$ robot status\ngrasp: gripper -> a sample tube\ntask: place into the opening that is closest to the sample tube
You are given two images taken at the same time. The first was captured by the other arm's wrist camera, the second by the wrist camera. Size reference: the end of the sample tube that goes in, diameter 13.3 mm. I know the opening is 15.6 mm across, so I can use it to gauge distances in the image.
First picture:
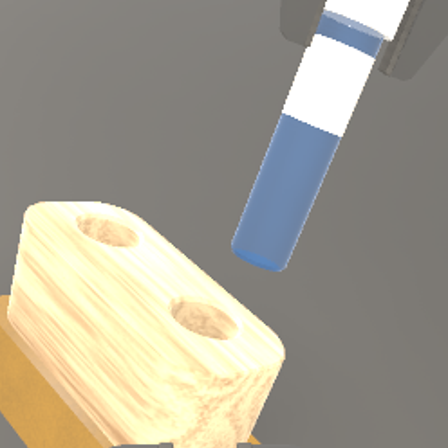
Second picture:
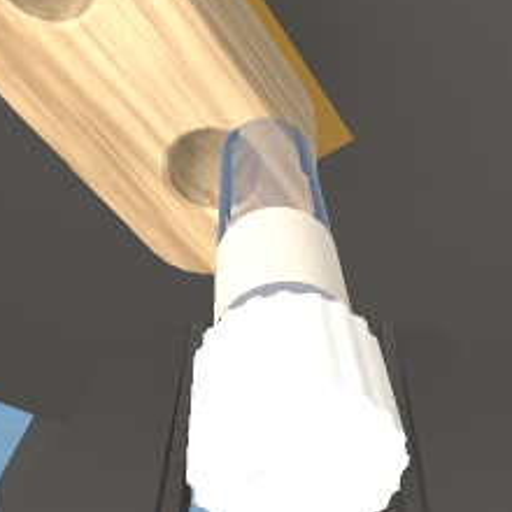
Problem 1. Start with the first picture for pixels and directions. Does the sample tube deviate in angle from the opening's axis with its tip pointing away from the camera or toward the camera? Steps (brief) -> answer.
If it were straight, the sample tube would be seen about 68° from end-on
It's seen about 78° from end-on
Its back end leans 78 - 68 = 10° away from the camera, so its tip points toward the camera
So: toward
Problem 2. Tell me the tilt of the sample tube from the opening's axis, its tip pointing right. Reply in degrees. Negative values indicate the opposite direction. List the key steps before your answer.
Tip at (256, 260)
50 mm back along its center line: (353, 23)
If it were straight, that would be at (349, 21)
The difference has a component of 5.0 px right
At about 5.26 px/mm, that's 5.0 / 5.26 = 1.0 mm
Its back end leans asin(1.0 / 50) = 1° that way, so its tip points left
So: -1
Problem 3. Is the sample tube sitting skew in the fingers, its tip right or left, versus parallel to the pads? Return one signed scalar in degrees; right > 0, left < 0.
-4
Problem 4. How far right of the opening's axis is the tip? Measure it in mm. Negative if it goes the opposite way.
+6.0
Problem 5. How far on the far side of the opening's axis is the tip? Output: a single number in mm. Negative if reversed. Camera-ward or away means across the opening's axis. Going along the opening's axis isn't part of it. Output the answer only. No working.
+12.1
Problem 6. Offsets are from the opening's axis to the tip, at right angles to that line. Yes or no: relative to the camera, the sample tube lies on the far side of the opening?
Yes
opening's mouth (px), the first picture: (206, 316)
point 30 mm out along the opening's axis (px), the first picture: (252, 188)
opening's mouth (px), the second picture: (213, 173)
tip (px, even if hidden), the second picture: (266, 159)
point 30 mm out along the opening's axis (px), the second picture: (195, 292)
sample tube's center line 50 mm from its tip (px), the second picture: (288, 371)
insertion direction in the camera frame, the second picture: [-0.01, -0.67, 0.74]
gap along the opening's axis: 11.5 mm
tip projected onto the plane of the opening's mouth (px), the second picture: (268, 121)
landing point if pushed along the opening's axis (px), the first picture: (239, 303)
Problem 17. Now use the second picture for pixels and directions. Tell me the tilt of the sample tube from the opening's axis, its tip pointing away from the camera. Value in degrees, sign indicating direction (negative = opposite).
+10
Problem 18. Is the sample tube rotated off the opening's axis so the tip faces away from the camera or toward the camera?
away
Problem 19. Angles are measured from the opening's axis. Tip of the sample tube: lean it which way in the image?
Right
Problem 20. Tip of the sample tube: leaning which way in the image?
Left
